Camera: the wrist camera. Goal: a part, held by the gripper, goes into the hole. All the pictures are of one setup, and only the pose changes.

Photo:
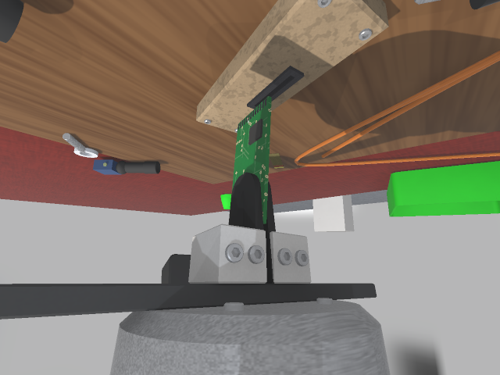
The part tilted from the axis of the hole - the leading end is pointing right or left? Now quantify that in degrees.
Right, 3 degrees
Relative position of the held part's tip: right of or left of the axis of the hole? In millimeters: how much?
Left, 9.3 mm
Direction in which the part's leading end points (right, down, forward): [0.06, -0.95, 0.29]

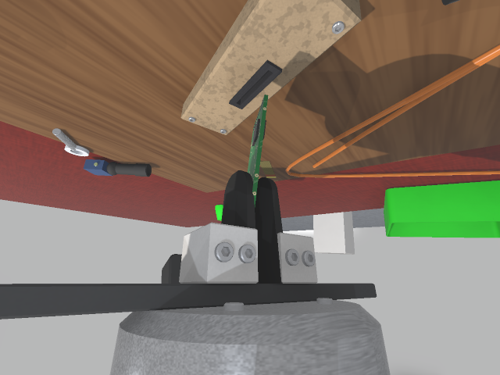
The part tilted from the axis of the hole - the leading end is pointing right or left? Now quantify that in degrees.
Right, 3 degrees
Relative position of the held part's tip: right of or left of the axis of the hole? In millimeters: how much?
Right, 4.2 mm
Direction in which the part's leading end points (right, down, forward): [0.12, -0.95, 0.29]

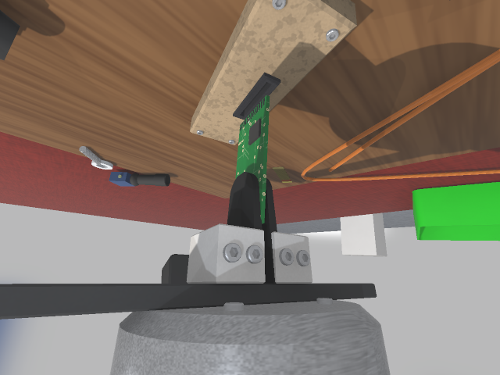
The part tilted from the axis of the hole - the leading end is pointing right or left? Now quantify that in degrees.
0 degrees
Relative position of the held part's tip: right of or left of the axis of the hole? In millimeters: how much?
0.0 mm
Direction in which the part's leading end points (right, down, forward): [0.06, -0.95, 0.29]
